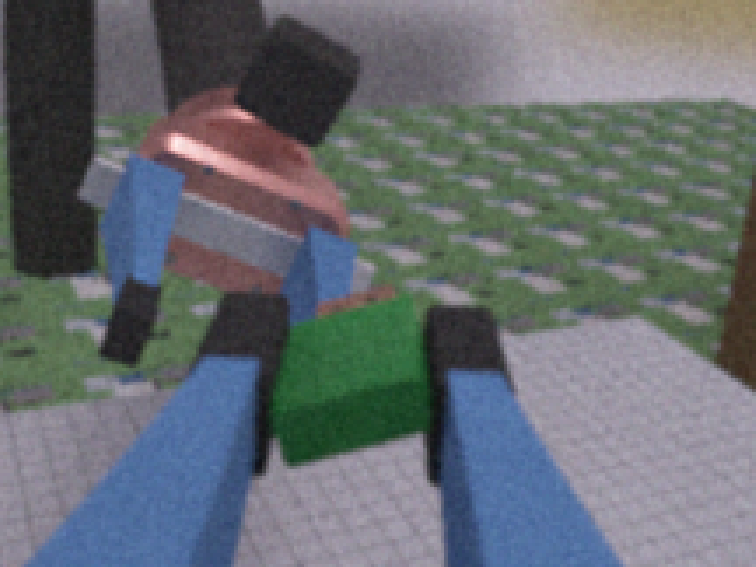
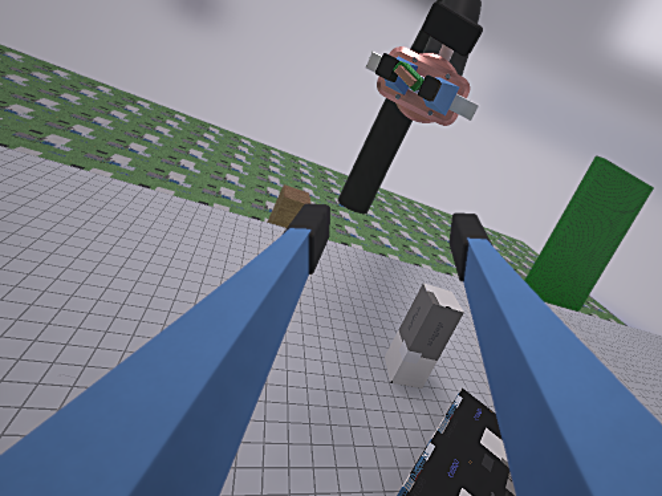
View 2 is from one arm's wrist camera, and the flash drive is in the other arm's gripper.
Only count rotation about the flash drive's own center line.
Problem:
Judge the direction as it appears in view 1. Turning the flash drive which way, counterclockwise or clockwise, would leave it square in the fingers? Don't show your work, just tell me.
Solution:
clockwise
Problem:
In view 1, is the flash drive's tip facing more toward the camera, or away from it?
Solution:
away
